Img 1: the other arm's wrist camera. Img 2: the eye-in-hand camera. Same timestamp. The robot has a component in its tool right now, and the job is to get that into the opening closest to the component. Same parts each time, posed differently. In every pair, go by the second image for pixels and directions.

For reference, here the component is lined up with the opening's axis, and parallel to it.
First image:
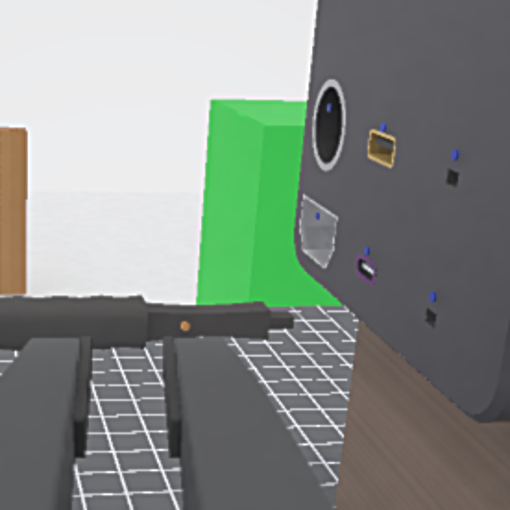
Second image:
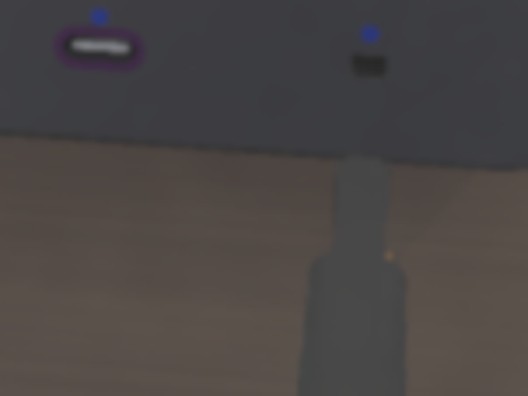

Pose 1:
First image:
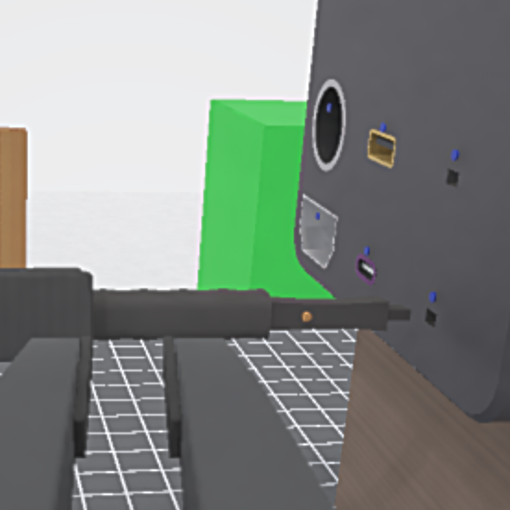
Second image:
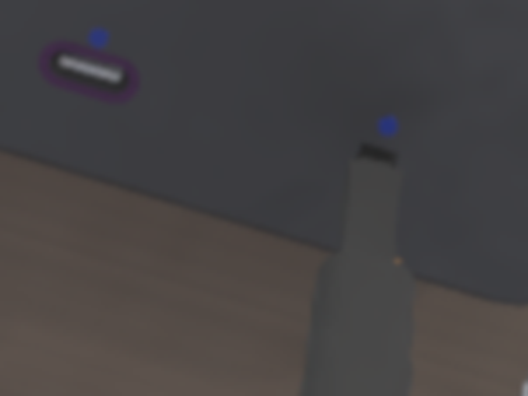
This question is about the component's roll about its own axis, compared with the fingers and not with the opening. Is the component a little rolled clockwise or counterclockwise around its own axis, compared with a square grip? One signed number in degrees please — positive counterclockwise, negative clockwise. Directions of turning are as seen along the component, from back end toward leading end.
-8
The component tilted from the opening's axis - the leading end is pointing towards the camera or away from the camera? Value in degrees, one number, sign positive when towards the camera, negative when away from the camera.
0
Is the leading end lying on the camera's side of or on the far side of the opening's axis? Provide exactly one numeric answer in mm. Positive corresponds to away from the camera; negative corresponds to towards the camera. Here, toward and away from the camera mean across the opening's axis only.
-1.0
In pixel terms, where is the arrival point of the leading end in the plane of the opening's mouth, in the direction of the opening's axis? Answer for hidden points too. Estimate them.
(373, 150)
